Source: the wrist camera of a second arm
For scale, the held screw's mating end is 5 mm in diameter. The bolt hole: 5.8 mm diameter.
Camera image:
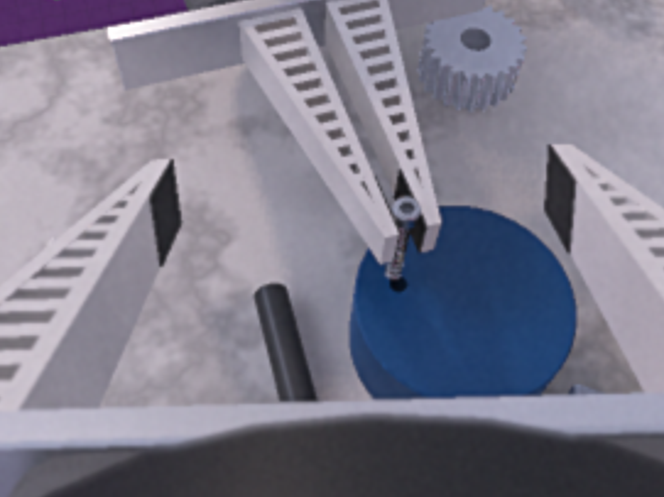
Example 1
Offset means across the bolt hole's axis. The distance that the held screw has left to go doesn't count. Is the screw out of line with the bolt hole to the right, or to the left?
left
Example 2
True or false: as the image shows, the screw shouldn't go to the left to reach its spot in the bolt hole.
True
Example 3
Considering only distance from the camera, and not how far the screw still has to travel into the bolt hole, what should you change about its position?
Move it closer to the camera
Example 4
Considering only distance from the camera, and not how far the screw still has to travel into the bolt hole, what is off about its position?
It is too far from the camera
